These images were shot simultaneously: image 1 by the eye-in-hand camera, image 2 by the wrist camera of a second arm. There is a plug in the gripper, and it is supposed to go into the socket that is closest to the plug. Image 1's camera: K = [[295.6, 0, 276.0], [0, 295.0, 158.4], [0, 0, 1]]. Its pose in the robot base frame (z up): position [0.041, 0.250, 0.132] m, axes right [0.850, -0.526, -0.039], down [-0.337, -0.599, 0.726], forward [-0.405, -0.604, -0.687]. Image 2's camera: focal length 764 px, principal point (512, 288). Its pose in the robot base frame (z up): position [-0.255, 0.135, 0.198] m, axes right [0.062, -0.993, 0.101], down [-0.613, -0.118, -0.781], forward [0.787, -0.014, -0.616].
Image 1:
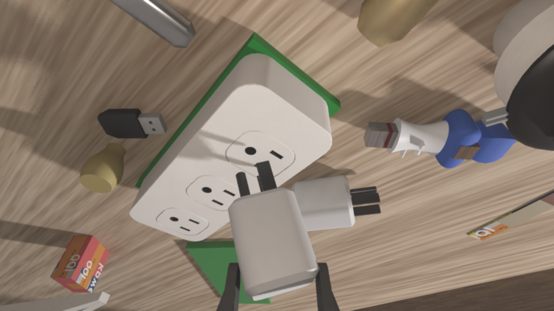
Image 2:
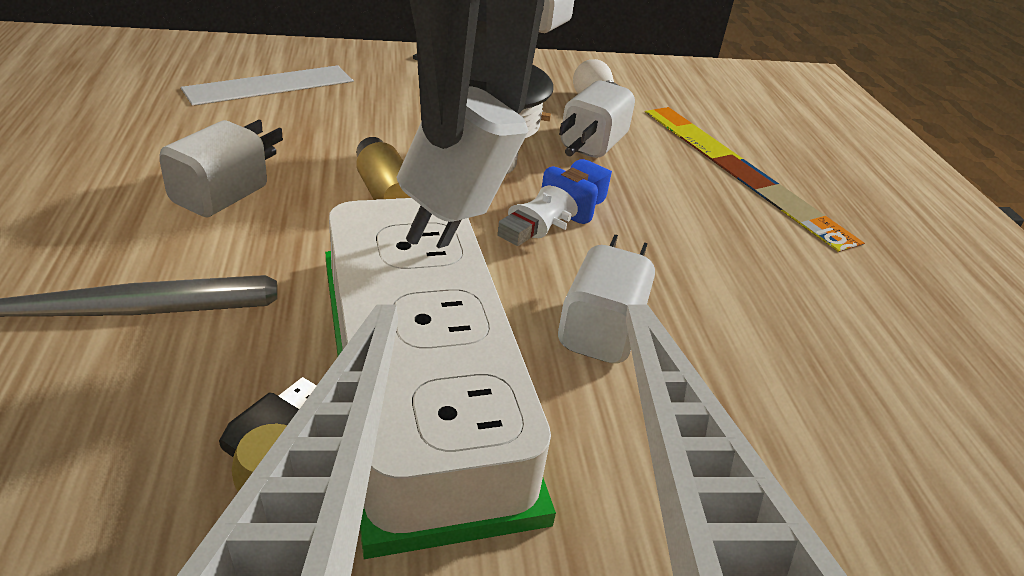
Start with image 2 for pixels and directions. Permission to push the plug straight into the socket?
Not yet. Swing the plug's tail end 21 degrees left and 6 degrees toward the camera, pivoting on its leading end. Roll it 40 degrees clockwise, as seen from its tail end. Move the plug 1 mm left and 5 mm away from the camera. Then slide it straight in.

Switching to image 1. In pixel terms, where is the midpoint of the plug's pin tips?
(252, 171)

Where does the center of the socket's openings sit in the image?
(260, 156)

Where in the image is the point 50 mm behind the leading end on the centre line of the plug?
(280, 276)

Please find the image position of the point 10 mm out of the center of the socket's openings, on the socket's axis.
(258, 172)

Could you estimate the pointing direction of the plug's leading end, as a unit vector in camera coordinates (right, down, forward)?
[-0.26, -0.83, 0.49]

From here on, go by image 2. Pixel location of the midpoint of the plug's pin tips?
(421, 238)

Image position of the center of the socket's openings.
(419, 244)

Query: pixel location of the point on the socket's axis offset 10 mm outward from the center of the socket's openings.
(420, 222)

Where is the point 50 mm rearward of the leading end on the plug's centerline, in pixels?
(479, 117)

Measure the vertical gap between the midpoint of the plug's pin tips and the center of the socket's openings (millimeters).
6 mm

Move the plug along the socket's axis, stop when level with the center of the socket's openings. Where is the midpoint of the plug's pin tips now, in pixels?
(420, 252)

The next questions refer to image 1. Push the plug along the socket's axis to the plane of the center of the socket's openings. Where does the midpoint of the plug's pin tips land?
(253, 161)

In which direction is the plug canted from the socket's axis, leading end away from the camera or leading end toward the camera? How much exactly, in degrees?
Toward, 11 degrees

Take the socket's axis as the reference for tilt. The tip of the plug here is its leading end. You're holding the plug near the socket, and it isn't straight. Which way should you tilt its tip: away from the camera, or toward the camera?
away
